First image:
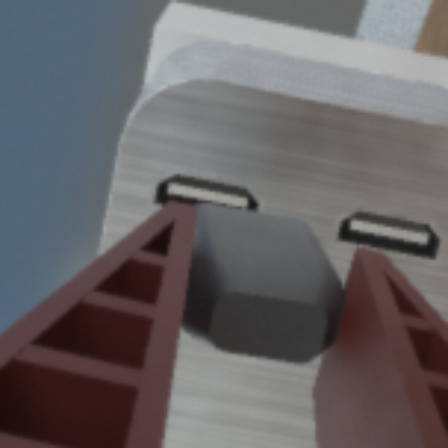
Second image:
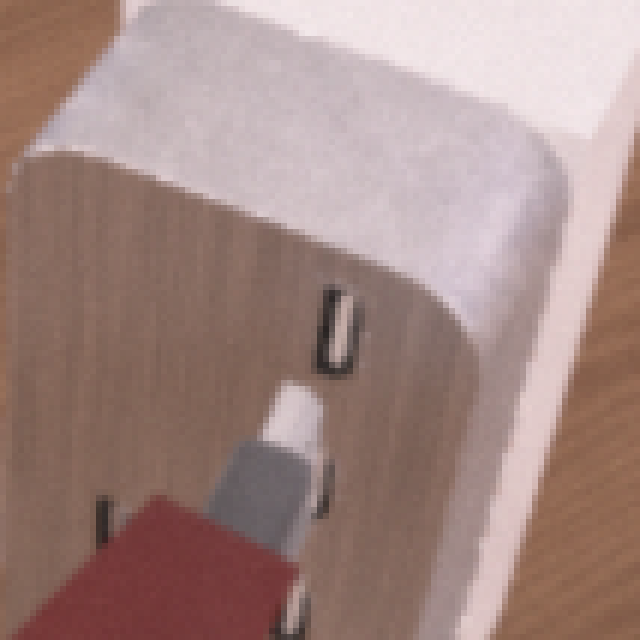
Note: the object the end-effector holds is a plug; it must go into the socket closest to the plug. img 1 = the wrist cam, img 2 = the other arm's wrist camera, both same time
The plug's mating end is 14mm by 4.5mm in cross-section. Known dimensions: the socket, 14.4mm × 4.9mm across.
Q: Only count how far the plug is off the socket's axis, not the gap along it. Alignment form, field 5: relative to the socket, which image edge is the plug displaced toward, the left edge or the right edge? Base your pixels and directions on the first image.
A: Right edge
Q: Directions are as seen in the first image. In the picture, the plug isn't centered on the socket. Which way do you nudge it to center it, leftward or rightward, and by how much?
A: Leftward, 4.6 mm
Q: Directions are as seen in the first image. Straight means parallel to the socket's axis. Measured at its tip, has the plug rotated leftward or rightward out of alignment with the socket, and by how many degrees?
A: Leftward, 4.9°
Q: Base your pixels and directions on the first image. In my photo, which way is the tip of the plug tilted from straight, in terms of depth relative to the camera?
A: Away from the camera
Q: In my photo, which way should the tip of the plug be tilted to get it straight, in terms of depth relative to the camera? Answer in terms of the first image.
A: Toward the camera
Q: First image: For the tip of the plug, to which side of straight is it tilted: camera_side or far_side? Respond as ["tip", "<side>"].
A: ["tip", "far_side"]
